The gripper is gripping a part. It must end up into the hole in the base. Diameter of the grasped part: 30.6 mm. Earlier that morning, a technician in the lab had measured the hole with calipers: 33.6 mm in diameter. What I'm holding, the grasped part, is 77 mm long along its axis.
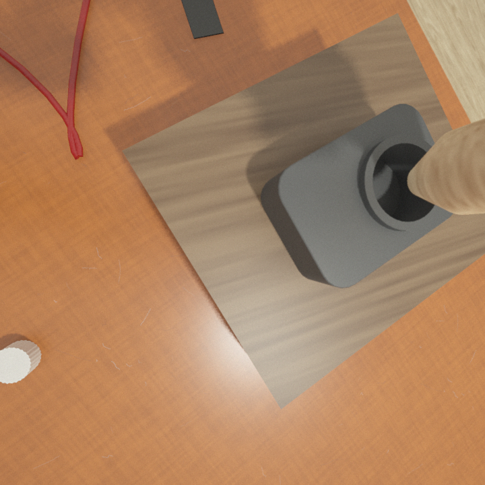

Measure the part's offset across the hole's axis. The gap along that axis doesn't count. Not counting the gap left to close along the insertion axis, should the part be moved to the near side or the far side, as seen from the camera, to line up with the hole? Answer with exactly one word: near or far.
near

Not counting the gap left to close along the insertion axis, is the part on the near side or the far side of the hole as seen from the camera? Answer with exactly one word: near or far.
far

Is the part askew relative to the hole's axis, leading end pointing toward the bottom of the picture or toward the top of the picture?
up

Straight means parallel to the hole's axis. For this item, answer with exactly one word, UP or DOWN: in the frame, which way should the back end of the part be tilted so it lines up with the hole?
UP

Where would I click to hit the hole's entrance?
(407, 182)

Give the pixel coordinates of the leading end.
(419, 181)

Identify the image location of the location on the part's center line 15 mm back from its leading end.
(453, 174)

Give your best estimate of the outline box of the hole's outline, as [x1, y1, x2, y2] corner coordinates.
[372, 143, 439, 221]

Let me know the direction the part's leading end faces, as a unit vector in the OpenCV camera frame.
[-0.25, -0.03, 0.97]

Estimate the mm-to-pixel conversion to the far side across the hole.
2.0

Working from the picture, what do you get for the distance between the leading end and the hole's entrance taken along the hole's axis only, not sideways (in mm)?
2 mm

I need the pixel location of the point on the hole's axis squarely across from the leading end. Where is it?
(411, 181)

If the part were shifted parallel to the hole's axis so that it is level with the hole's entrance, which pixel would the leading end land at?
(415, 182)

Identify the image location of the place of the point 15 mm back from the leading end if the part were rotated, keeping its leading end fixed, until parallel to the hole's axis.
(452, 172)
